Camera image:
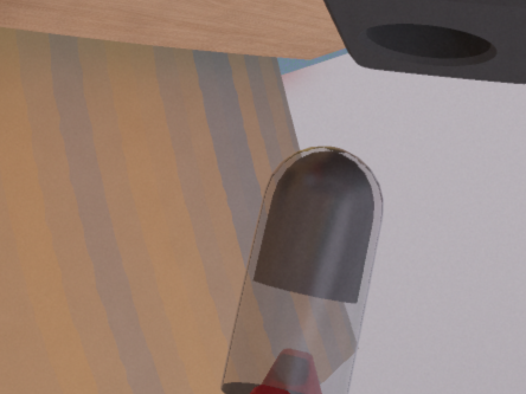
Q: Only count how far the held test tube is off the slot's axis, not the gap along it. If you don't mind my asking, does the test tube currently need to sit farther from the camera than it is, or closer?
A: closer
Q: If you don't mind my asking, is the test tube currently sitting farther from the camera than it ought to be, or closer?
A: farther
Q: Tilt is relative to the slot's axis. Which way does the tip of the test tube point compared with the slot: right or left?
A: Right
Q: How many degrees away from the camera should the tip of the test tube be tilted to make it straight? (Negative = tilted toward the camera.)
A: -7°
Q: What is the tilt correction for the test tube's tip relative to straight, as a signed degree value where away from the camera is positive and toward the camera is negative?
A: -7°
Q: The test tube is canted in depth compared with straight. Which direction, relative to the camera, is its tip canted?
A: Away from the camera
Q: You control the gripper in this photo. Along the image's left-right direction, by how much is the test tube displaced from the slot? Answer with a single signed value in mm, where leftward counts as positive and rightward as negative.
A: +13.7 mm
